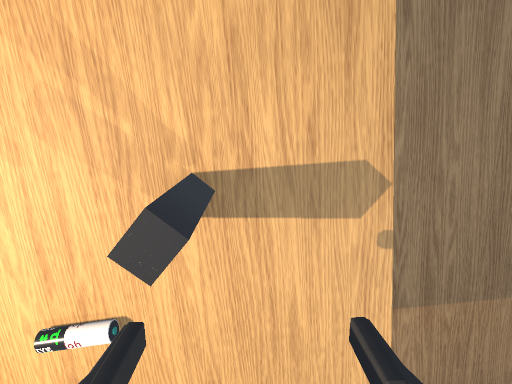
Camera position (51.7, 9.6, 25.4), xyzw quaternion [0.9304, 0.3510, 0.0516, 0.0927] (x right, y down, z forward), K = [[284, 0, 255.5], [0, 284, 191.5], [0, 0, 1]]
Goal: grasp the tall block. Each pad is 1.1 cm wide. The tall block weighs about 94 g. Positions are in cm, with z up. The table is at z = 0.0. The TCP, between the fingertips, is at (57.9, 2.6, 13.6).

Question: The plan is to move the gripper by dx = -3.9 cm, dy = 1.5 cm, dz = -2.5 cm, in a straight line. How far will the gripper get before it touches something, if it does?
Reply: About 3.3 cm

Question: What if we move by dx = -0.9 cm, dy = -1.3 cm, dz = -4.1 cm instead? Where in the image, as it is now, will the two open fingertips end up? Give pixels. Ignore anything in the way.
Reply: (144, 293) and (301, 291)

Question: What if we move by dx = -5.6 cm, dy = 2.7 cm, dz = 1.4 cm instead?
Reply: (55, 228) and (310, 225)

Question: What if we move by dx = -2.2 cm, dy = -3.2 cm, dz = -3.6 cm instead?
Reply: (104, 307) and (265, 303)
